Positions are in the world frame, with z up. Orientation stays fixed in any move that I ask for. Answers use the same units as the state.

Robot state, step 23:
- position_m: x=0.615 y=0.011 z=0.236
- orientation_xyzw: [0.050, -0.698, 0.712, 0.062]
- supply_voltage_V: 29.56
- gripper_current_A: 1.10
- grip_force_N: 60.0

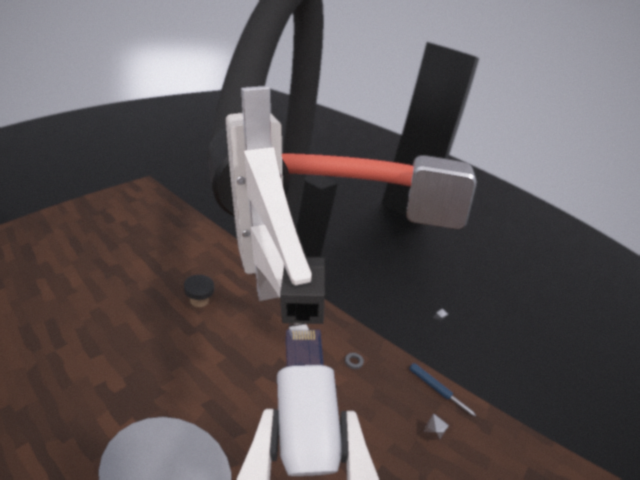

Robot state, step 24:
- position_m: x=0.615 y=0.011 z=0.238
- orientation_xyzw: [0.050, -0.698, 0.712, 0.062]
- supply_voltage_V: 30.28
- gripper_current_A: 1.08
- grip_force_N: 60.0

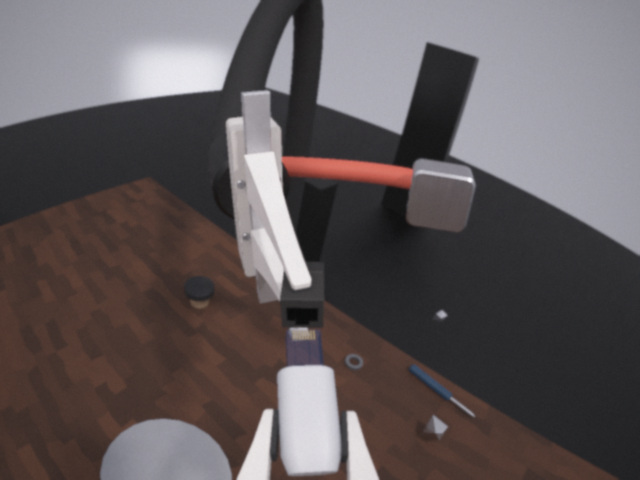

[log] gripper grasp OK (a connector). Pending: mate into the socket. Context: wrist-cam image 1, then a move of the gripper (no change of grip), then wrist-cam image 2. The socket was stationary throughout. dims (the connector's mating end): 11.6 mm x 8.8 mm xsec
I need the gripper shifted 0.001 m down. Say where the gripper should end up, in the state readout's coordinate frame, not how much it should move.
x=0.615 y=0.011 z=0.237

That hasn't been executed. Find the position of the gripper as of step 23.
x=0.615 y=0.011 z=0.236

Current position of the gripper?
x=0.615 y=0.011 z=0.238
